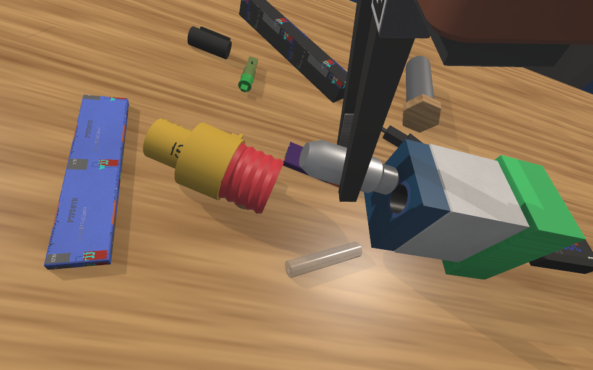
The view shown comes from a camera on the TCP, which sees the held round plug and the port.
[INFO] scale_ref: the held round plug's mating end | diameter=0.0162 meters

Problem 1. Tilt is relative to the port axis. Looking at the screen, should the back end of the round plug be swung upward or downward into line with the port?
downward
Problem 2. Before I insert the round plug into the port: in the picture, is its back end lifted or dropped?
Lifted
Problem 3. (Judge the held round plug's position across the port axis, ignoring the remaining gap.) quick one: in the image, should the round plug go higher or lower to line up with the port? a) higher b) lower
b
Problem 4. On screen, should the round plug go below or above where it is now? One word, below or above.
below
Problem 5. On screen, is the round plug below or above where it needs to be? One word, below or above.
above
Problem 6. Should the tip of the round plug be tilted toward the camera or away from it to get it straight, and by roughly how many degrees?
Toward the camera, 4°
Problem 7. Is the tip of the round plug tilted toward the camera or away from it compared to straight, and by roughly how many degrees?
Away from the camera, 4°
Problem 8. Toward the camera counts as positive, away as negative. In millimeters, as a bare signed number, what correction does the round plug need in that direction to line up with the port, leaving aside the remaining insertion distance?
7.7
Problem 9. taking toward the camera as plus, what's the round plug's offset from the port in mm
-7.7 mm
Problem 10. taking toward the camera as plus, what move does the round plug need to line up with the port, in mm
+7.7 mm
